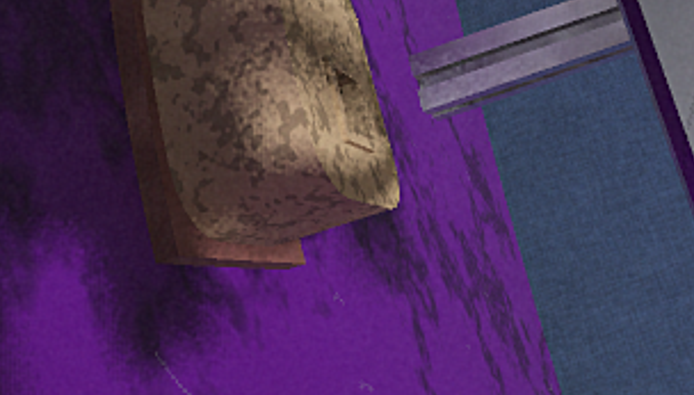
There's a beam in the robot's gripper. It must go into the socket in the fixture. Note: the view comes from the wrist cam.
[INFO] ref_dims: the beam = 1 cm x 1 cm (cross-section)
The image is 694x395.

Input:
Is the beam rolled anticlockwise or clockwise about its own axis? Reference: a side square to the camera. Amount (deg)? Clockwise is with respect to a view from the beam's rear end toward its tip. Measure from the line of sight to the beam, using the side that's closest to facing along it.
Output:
Clockwise, 16 degrees
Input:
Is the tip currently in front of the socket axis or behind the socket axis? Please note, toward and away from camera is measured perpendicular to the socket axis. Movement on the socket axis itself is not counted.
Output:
Behind
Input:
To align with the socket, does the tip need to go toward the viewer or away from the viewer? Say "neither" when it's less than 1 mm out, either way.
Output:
Toward
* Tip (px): [423, 89]
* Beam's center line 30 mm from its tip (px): [584, 33]
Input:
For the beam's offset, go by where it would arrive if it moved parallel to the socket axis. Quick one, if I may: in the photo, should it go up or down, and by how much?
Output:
Up, 1.5 mm
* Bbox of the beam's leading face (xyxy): [407, 56, 438, 121]
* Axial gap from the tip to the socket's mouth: 11.7 mm
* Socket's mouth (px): [352, 104]
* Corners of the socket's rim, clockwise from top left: [333, 67], [356, 81], [371, 139], [349, 129]
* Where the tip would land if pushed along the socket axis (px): [362, 110]
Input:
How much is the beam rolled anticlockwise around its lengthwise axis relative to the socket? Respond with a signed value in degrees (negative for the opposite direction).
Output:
0
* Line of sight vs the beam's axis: 78 degrees
